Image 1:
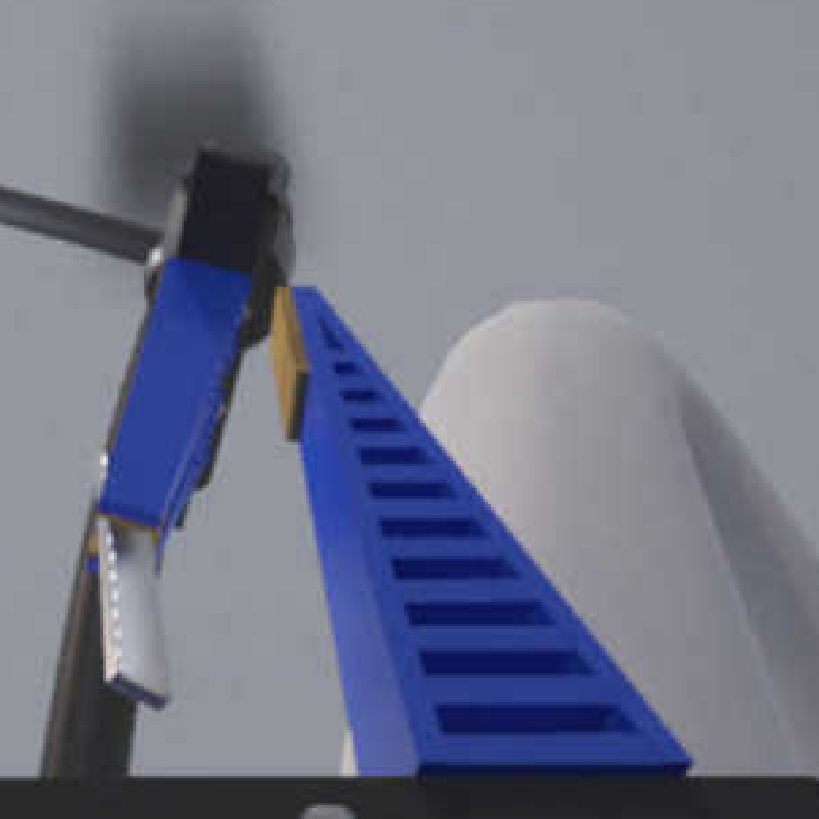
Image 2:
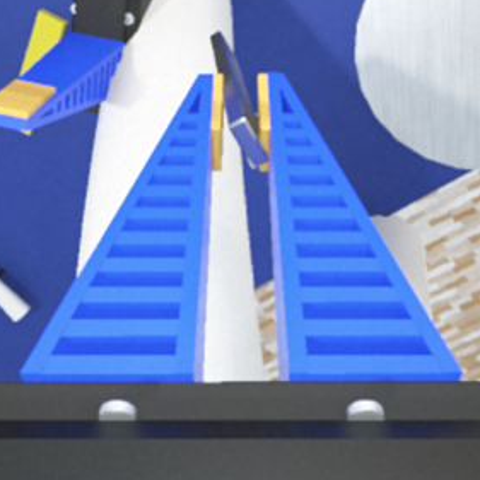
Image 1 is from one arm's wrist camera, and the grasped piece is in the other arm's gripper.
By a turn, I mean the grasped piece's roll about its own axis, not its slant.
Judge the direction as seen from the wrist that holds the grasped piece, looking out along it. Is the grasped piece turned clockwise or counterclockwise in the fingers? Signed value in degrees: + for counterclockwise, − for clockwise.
27
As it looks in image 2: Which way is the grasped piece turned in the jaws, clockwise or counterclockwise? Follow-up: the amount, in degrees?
counterclockwise, 27 degrees
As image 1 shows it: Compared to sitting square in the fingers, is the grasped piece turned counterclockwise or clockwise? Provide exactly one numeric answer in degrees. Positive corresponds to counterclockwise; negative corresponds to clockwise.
-27
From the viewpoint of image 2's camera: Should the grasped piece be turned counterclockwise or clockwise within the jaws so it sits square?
clockwise
